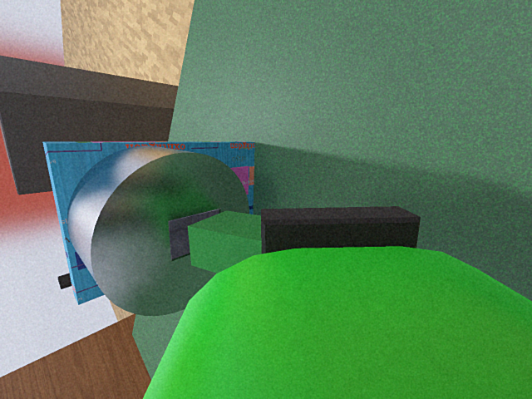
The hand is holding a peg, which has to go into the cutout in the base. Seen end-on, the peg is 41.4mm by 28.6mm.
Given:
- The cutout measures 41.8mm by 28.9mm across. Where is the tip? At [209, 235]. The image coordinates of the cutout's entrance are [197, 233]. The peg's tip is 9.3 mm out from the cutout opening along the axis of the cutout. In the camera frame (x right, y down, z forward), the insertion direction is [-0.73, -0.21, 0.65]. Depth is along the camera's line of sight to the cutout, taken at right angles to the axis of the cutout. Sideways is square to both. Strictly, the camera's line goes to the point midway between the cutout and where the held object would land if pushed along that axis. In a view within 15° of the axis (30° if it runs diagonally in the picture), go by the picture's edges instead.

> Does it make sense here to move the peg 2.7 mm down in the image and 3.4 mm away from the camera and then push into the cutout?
Not yet. That move goes the wrong way. Tilt the peg's rear end 12 degrees down in the image and 9 degrees towards the camera, pivoting on its tip. Shift the peg 2.7 mm down in the image and 3.4 mm towards the camera. Then guide it straight in.
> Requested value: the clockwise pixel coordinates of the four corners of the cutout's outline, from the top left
[169, 222], [219, 209], [220, 242], [172, 259]
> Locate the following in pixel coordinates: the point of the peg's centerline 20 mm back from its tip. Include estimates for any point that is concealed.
[230, 240]
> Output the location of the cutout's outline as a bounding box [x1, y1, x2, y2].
[169, 209, 220, 259]
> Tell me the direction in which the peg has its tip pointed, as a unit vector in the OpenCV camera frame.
[-0.88, -0.10, 0.47]
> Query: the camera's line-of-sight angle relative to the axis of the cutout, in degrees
38
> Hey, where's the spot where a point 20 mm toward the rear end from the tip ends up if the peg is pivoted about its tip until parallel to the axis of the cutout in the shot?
[225, 244]
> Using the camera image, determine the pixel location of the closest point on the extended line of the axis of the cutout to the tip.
[204, 237]
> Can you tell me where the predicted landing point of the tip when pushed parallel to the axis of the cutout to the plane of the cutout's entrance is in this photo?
[202, 231]
